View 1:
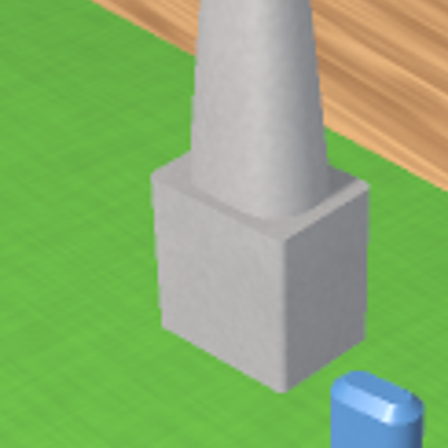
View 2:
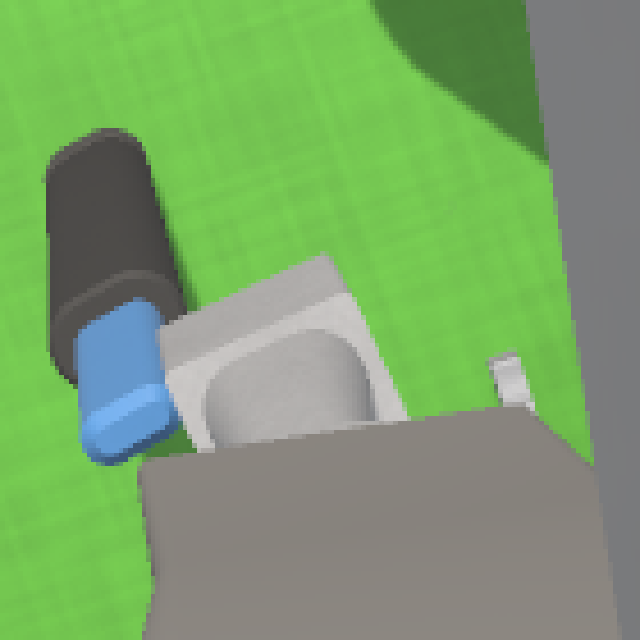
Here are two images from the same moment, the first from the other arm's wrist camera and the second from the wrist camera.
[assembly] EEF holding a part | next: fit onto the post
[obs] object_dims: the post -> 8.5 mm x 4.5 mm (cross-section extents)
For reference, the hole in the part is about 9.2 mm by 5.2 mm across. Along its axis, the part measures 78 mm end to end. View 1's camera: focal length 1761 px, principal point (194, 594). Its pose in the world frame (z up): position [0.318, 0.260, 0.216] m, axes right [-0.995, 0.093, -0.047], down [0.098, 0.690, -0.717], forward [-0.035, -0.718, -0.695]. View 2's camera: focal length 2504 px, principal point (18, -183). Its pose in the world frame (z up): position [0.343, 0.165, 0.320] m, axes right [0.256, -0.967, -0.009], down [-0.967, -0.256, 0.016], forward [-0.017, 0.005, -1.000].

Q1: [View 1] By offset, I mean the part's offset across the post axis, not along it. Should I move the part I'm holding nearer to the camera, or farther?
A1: I should move it nearer.

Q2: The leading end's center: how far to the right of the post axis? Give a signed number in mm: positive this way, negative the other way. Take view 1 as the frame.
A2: -9.7

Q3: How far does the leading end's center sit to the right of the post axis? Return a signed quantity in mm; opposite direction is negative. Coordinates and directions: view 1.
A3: -9.7

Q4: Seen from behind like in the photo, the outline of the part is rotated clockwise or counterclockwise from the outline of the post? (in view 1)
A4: clockwise

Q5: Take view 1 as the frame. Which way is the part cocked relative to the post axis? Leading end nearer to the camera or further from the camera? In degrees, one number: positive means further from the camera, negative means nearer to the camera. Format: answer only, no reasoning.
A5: +0.5
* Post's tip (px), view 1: (377, 387)
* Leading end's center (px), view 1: (262, 332)
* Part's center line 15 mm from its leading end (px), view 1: (259, 180)
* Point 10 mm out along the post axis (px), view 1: (381, 285)
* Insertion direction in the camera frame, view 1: [0.05, 0.72, 0.70]
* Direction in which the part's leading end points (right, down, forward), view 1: [0.05, 0.71, 0.70]
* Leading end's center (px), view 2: (269, 352)
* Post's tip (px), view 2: (132, 428)
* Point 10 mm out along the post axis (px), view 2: (137, 463)
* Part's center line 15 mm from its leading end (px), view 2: (287, 400)
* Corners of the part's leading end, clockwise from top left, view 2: (153, 328), (327, 250), (386, 376), (211, 455)
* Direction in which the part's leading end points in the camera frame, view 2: [0.02, -0.01, 1.00]
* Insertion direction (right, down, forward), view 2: [0.01, -0.02, 1.00]
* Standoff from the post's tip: 0.2 mm
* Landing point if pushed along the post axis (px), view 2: (269, 352)
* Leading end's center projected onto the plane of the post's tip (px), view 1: (262, 335)
